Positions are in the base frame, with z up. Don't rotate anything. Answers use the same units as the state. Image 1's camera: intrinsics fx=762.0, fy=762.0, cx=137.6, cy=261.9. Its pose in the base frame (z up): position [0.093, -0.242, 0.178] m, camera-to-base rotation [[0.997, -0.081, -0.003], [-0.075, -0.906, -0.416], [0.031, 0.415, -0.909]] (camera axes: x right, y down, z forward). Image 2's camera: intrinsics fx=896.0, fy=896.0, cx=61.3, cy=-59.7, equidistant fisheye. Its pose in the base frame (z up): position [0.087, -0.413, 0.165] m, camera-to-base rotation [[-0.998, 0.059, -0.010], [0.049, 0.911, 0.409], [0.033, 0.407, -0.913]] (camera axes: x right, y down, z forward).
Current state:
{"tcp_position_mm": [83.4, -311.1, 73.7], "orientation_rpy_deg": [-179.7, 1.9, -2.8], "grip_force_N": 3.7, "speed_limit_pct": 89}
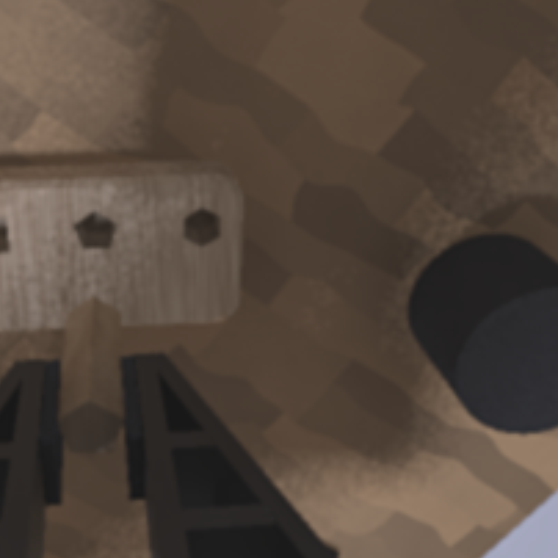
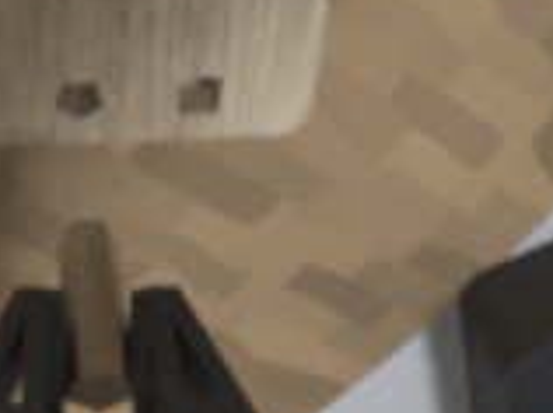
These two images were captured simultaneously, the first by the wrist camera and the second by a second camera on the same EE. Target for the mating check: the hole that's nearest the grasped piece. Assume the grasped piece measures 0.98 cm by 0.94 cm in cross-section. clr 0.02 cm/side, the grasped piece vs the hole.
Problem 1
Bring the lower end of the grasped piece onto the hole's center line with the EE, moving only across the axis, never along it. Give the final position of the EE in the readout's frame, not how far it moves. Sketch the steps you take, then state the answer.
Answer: Now at [83.4, -311.1, 73.7]
Move by [-0.7, 0.5, 0.0]
x: 83.4 - 0.7 = 82.7
y: -311.1 + 0.5 = -310.6
z: 73.7 + 0.0 = 73.7
=> [82.7, -310.6, 73.7]
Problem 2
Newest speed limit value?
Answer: 89%
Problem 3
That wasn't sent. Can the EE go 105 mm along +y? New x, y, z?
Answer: [83.4, -206.1, 73.7]
